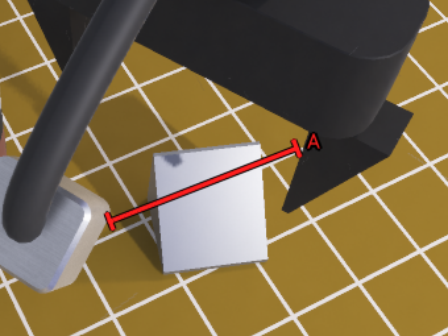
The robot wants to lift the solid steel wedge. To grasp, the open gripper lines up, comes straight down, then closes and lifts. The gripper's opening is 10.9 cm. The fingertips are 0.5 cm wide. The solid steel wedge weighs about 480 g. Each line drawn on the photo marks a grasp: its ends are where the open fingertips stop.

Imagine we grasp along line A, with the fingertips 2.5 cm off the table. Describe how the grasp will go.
It's held firmly, and lifts cleanly.
